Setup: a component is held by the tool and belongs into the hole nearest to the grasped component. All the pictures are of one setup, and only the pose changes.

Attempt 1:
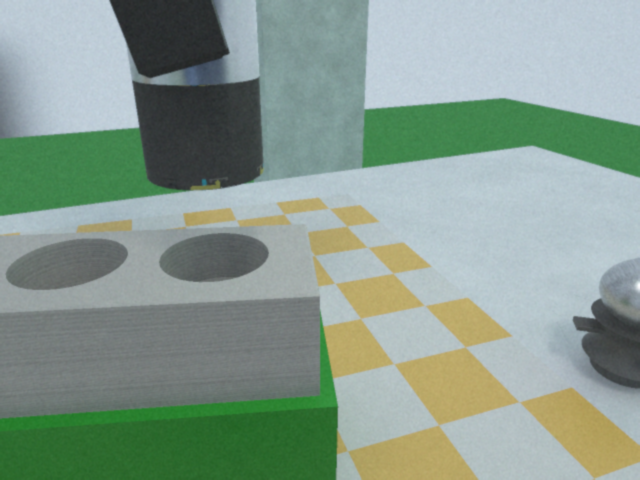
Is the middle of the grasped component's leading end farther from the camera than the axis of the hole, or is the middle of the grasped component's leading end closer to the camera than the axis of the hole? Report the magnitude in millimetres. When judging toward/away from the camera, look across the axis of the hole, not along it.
0.0 mm
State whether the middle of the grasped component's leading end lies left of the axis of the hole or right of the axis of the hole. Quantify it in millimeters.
0.0 mm

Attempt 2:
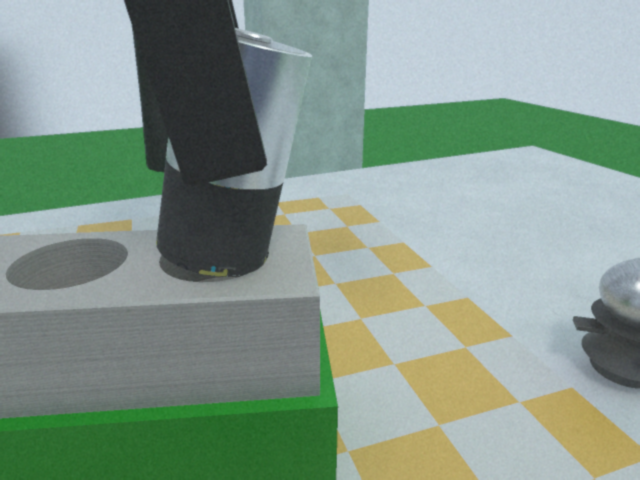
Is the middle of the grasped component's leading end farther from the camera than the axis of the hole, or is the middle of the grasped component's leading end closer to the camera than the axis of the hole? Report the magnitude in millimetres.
3.3 mm closer
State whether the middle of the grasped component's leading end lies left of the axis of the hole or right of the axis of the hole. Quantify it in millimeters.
0.5 mm left

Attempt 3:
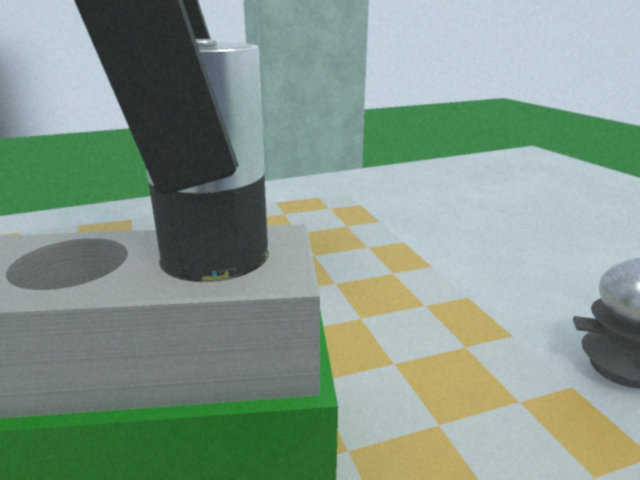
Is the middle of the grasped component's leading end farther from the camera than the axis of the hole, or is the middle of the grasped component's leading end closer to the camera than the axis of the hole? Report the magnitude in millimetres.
0.1 mm closer
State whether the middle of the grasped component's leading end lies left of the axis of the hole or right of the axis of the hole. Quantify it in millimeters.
0.2 mm right

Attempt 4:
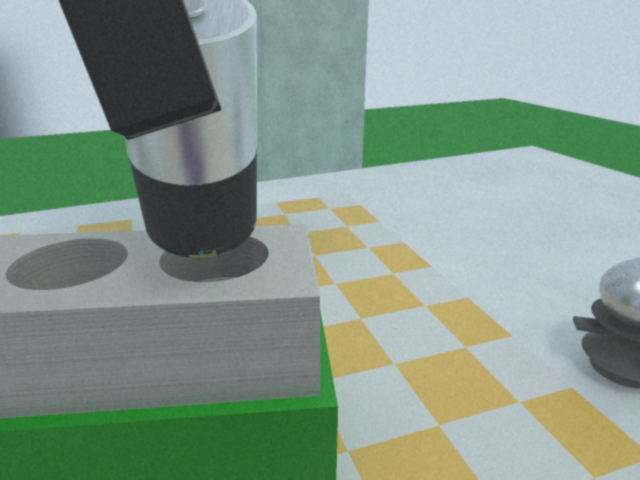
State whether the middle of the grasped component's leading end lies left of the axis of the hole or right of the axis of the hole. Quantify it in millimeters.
2.7 mm left

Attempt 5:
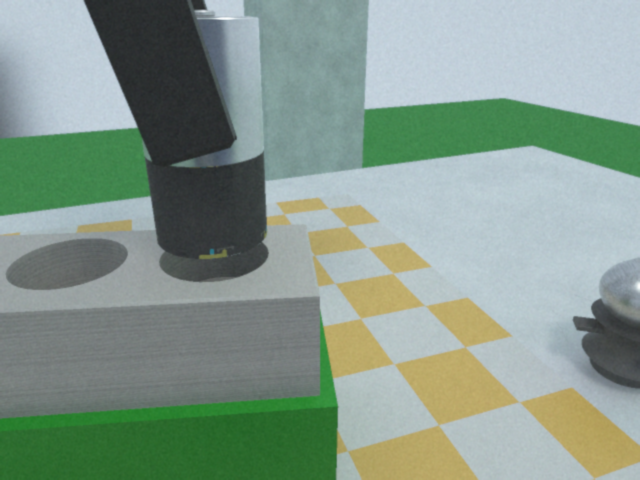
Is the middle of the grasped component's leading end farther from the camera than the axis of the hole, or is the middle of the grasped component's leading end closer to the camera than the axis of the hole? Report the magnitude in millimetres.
0.3 mm closer
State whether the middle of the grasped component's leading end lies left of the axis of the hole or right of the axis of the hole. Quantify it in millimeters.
0.1 mm right

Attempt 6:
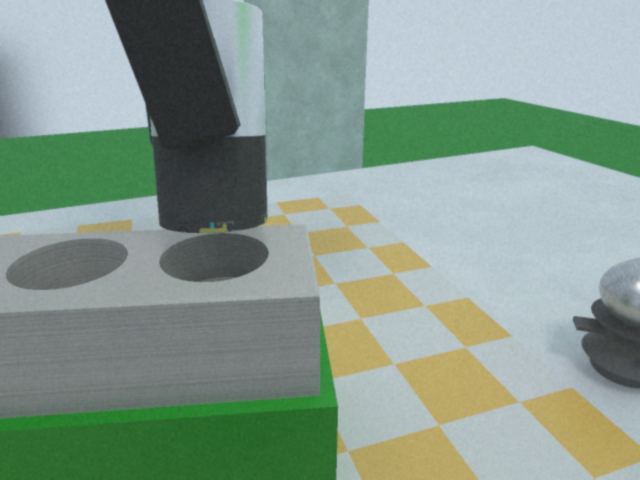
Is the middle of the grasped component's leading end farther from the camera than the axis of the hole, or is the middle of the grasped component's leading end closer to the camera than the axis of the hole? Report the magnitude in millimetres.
3.5 mm farther
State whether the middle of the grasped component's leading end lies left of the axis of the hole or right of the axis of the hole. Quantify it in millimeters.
0.9 mm right

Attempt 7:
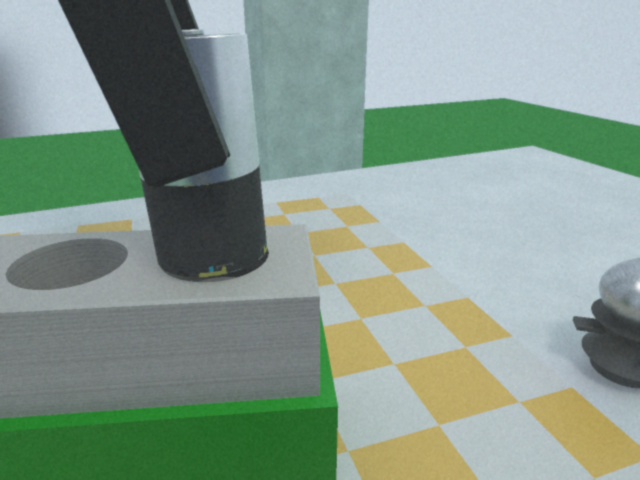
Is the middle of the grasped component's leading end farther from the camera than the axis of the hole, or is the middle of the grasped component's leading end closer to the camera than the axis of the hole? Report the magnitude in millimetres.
3.0 mm closer
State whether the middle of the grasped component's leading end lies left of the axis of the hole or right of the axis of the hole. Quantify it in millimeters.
0.4 mm left

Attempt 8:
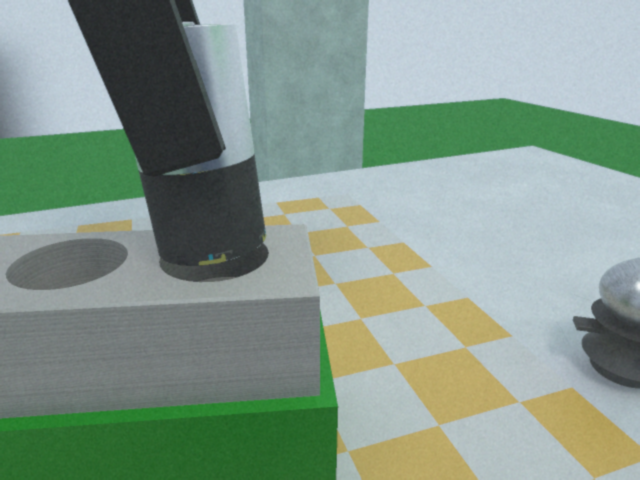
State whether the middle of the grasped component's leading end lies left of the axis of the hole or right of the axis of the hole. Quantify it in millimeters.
0.1 mm left
